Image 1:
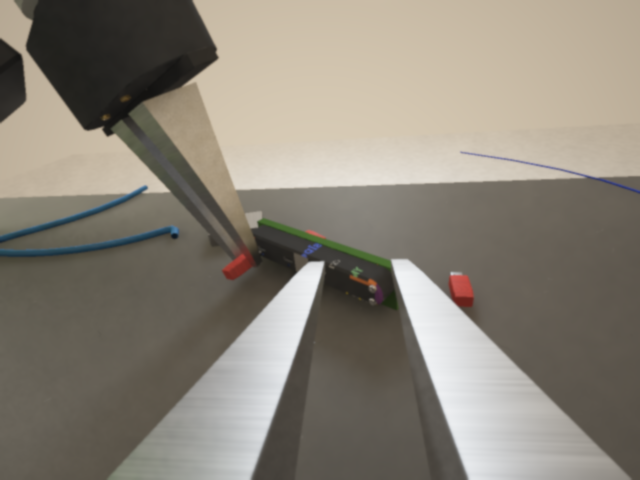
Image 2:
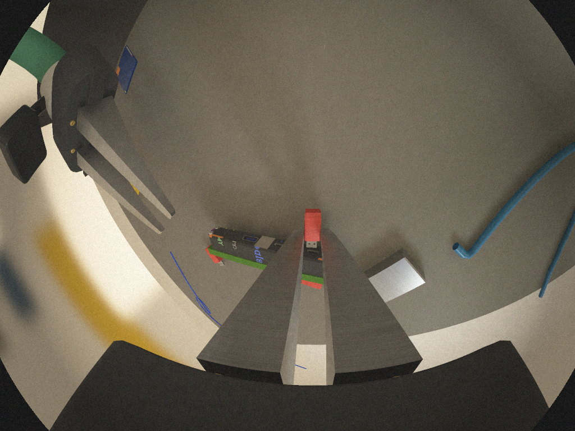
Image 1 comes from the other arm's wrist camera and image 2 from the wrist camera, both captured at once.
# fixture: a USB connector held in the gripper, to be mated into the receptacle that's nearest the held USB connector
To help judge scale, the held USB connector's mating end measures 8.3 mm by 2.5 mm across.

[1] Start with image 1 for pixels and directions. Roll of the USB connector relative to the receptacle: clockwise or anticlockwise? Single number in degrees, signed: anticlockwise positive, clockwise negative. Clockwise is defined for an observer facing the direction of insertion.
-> 17

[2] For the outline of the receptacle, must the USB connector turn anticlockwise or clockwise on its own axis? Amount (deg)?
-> 17° clockwise

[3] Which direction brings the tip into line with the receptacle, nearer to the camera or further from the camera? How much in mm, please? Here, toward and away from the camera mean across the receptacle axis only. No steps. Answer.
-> 0.6 mm further

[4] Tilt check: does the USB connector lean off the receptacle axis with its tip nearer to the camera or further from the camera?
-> Nearer
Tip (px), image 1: (258, 251)
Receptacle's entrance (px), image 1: (261, 248)
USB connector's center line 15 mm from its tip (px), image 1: (242, 263)
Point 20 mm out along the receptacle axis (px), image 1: (239, 261)
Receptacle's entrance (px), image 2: (312, 251)
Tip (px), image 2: (311, 247)
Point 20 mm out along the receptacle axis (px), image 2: (312, 228)
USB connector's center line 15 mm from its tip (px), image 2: (312, 228)
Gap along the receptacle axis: 3.6 mm
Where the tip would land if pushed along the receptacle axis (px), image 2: (311, 250)
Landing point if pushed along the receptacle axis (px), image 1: (262, 249)
